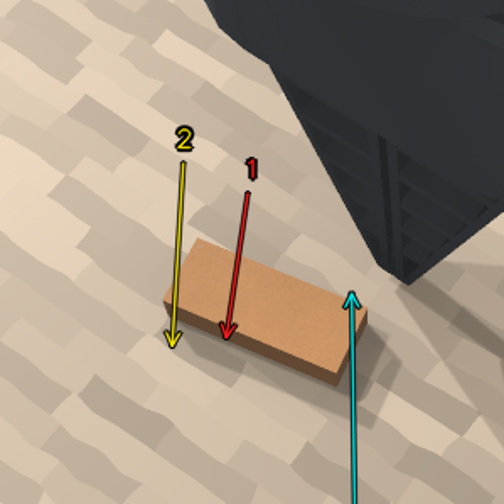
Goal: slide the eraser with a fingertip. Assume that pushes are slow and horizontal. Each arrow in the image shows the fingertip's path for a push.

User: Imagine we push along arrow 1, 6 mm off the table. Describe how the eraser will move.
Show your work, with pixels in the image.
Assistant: The push goes from (247, 192) to (226, 337).
In the image, it goes mostly down.
The center of mass is at (266, 311).
The push's line passes left of the center of mass.
Pushing down, left of the center of mass, turns it counterclockwise.
Answer: It slides, and turns counterclockwise by about 45° (seen from above).
